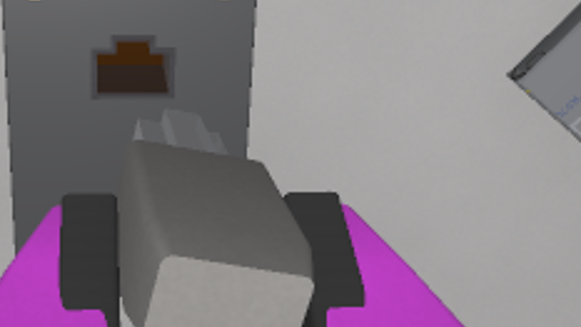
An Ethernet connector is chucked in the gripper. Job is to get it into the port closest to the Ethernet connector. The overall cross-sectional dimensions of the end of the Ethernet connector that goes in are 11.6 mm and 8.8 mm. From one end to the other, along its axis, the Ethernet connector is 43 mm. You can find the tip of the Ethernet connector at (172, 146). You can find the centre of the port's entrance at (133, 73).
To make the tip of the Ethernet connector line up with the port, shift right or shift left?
Left

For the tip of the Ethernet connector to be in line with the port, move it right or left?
Left

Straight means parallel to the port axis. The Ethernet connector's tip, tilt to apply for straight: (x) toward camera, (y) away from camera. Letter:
x

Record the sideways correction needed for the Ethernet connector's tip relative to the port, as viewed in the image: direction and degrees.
Right, 3.1°

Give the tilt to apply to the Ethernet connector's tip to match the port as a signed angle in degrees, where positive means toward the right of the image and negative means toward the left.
+3.1°

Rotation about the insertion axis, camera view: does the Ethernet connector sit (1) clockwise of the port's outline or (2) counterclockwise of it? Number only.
1

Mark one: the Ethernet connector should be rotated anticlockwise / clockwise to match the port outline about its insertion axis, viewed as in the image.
anticlockwise

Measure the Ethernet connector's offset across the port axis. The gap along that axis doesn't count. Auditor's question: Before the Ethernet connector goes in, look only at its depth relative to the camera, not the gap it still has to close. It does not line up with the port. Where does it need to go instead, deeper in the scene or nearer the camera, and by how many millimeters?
Nearer the camera, 2.4 mm

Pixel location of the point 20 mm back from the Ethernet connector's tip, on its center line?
(193, 208)

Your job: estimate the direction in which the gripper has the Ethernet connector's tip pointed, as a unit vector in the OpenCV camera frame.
[-0.06, -0.35, 0.93]

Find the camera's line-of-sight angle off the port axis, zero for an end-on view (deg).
19.6

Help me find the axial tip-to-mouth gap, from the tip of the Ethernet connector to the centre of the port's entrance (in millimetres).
26.0

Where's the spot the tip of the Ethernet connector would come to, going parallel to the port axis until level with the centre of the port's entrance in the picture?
(161, 83)
